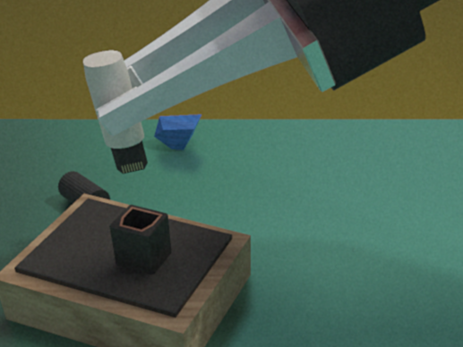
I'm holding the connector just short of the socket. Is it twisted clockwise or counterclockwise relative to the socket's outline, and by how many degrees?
Counterclockwise, 35 degrees.
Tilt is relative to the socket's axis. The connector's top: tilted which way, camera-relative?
Away from the camera.
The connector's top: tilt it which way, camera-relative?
Toward the camera.
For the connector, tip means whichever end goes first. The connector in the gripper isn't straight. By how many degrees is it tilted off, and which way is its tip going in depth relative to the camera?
4°, tip toward the camera
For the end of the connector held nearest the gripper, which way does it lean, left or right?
left
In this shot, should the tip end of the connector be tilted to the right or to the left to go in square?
It should be tilted to the left.
